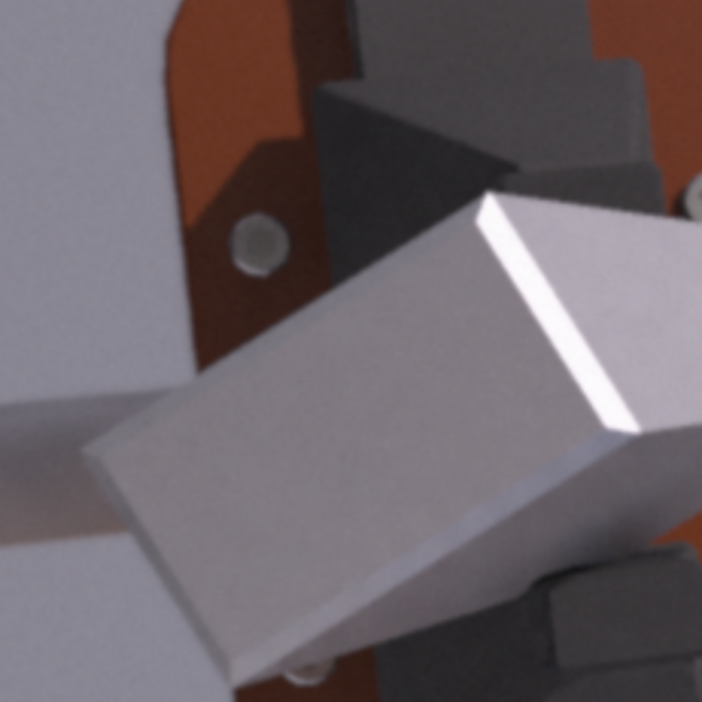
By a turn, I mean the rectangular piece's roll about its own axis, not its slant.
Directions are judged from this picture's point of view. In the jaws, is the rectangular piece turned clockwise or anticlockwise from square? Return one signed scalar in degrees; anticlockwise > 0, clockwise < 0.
26
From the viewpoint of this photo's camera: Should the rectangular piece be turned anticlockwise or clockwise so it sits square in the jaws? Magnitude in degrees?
26° clockwise
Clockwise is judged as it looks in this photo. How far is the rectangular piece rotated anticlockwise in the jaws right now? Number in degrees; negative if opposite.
26
